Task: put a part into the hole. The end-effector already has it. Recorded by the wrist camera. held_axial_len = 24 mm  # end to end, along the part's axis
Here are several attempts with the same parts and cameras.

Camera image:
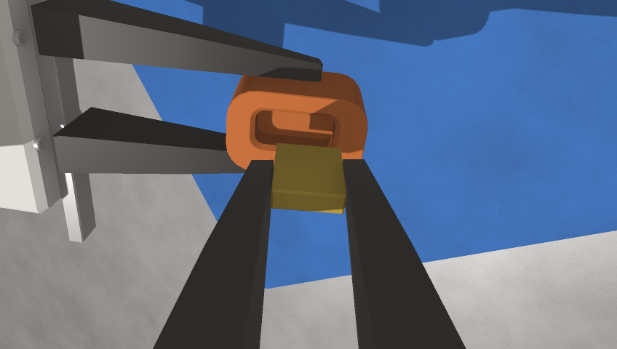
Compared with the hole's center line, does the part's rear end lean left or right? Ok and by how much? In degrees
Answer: Right, 1°

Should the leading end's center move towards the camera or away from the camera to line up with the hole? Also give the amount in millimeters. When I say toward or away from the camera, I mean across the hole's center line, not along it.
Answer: Towards, 3.9 mm

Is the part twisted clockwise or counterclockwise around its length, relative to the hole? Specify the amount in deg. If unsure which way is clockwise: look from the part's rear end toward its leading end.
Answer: 0°
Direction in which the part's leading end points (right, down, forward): [0.00, -0.53, 0.85]
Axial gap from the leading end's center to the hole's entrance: 5.2 mm

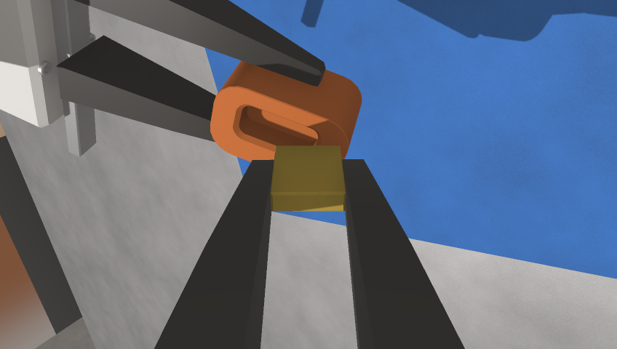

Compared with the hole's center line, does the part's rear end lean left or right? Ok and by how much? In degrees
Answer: Right, 10°

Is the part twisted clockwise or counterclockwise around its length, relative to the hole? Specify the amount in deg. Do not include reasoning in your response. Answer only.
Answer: Counterclockwise, 17°
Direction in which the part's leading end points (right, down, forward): [0.00, -0.53, 0.85]
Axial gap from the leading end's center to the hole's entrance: 2.9 mm

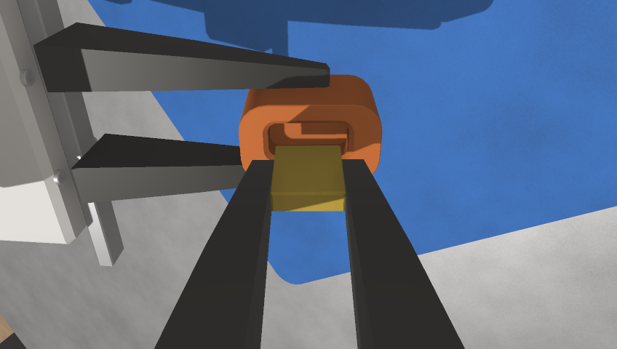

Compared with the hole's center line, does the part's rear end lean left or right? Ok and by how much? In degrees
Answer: 0°

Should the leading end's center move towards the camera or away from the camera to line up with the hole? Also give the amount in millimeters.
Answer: Towards, 2.4 mm

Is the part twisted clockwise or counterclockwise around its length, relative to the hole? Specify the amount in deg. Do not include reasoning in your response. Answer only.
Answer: 0°
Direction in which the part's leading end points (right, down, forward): [0.00, -0.53, 0.85]
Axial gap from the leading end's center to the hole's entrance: 2.3 mm

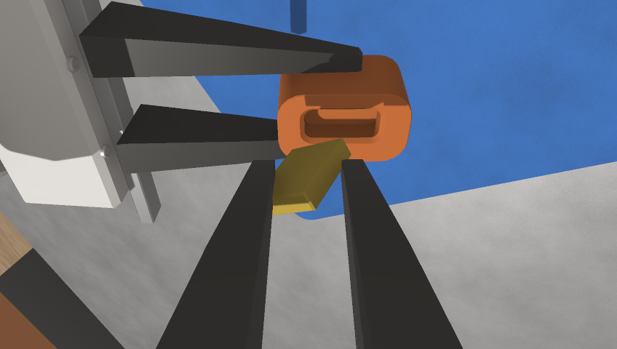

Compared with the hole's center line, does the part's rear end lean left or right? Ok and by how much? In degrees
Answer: Left, 26°

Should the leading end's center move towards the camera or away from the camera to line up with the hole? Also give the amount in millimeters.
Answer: Away, 2.4 mm

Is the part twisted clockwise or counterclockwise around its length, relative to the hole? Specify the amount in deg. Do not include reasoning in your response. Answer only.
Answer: Counterclockwise, 31°
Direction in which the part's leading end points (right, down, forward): [0.44, -0.60, 0.67]
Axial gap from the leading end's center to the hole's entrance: 13.8 mm

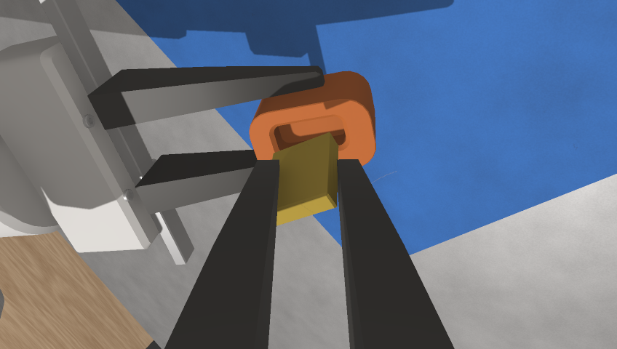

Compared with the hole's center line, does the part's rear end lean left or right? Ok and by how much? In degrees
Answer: Right, 4°

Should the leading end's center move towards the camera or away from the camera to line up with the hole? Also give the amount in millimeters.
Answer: Away, 7.9 mm

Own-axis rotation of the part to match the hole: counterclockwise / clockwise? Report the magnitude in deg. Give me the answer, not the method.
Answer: Clockwise, 13°
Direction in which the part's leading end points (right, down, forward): [0.07, -0.67, 0.74]
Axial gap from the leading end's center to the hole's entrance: 20.6 mm
